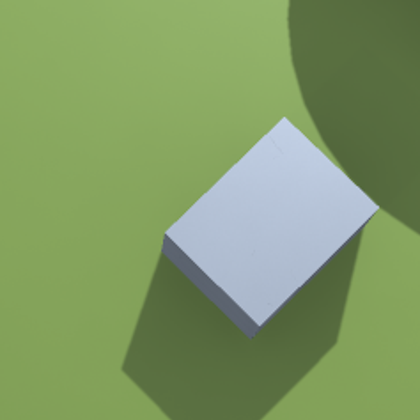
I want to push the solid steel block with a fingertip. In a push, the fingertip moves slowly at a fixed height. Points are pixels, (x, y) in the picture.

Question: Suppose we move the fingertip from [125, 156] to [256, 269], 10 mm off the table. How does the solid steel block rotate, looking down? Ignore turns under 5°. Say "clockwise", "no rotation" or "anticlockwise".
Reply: anticlockwise
